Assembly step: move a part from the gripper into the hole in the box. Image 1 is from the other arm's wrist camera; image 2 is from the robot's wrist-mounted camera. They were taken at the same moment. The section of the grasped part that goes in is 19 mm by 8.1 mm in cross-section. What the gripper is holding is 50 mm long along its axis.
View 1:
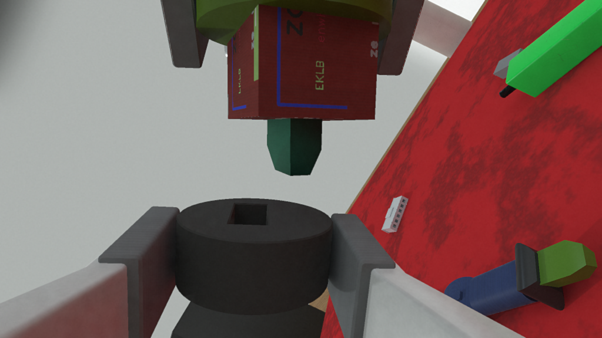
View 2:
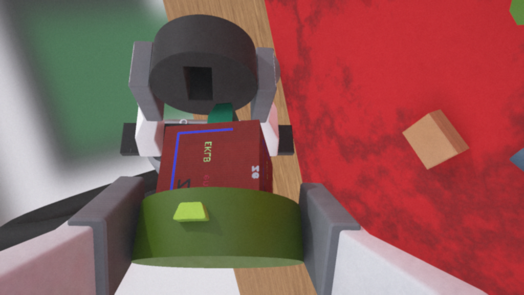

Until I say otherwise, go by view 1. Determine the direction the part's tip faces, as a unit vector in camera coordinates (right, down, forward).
[-0.02, 0.99, 0.12]
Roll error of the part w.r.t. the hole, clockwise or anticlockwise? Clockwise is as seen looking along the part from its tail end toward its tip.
anticlockwise
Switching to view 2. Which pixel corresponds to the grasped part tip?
(228, 112)
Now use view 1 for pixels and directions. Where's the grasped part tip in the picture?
(291, 172)
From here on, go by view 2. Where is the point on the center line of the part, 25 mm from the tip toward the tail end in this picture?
(225, 179)
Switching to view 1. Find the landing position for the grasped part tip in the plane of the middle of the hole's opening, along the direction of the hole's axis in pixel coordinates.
(288, 214)
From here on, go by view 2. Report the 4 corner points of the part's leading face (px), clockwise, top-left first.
(216, 103), (231, 102), (239, 120), (225, 122)
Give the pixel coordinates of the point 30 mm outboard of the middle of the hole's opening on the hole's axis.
(196, 161)
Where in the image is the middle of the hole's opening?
(199, 85)
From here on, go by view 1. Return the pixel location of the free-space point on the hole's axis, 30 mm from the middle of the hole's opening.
(255, 97)
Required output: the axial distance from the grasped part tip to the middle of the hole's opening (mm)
11
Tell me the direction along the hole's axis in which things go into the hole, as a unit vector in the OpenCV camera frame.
[-0.07, 0.99, 0.13]
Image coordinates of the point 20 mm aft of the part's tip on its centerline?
(292, 95)
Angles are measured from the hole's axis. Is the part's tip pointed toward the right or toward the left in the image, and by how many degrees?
Toward the right, 3°
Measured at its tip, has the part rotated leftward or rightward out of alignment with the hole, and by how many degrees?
Rightward, 3°
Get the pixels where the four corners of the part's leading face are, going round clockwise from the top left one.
(275, 169), (292, 169), (310, 175), (290, 176)
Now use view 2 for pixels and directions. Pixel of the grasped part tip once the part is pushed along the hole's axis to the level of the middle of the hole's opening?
(228, 86)
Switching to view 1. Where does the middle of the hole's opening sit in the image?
(250, 212)
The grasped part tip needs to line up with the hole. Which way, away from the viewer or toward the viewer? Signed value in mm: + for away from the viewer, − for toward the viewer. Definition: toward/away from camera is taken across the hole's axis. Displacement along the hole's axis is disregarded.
-1
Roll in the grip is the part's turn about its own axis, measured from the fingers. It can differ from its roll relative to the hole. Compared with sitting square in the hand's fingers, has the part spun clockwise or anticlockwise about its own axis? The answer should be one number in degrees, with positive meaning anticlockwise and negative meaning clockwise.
16
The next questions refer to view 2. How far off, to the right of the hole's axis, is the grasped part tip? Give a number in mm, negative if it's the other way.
10
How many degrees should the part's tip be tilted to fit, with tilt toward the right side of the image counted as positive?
-3°
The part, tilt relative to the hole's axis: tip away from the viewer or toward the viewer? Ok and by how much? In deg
1 degree away
